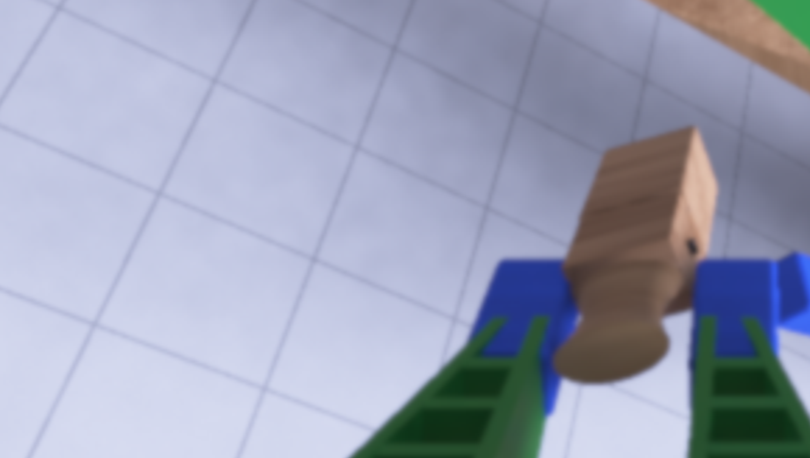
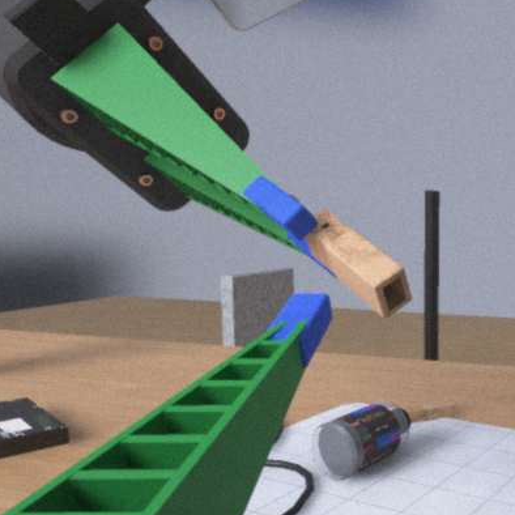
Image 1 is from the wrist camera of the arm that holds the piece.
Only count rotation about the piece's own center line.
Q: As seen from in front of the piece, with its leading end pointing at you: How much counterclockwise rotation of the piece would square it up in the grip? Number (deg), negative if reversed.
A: 17
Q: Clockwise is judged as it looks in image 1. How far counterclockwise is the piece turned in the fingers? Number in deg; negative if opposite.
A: 17
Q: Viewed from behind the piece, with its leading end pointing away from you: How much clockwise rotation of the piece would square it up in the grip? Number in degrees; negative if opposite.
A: 17
